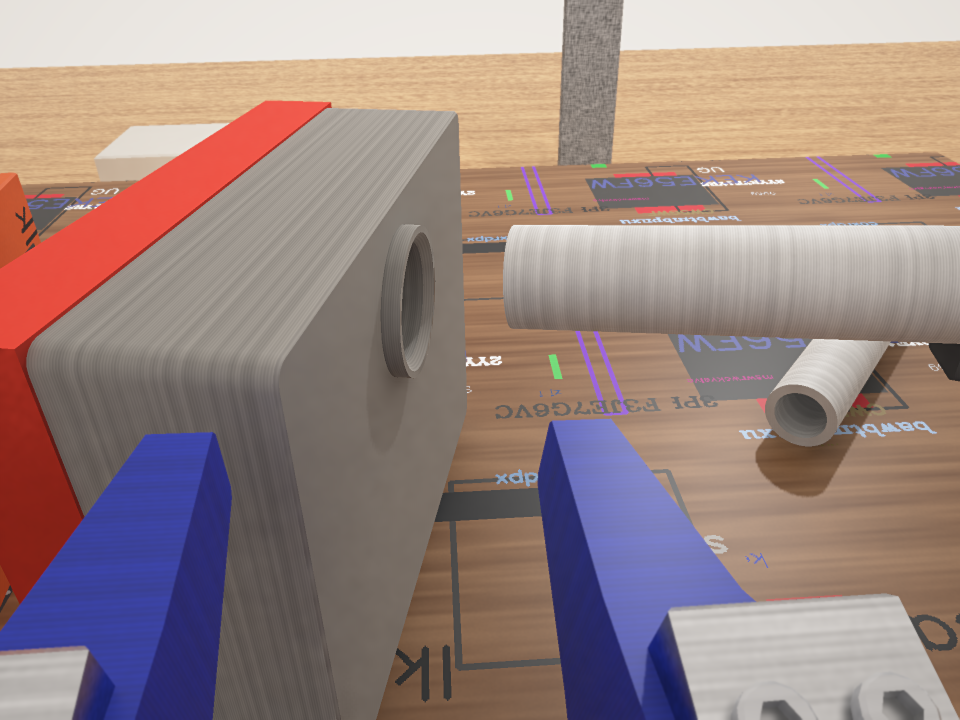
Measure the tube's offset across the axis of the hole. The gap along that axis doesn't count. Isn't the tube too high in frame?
Yes

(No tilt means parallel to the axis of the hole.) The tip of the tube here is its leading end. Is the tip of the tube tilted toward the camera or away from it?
away

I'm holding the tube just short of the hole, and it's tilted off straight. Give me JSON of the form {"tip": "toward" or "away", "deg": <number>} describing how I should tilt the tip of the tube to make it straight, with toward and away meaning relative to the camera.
{"tip": "toward", "deg": 5.3}

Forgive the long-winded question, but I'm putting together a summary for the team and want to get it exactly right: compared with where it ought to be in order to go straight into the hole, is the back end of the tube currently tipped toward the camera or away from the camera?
Toward

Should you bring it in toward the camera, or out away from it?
In toward the camera

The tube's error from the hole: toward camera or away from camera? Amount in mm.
Away from camera, 9.4 mm.

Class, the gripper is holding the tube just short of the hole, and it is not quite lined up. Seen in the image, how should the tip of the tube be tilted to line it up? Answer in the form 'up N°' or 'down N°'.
up 2.1°
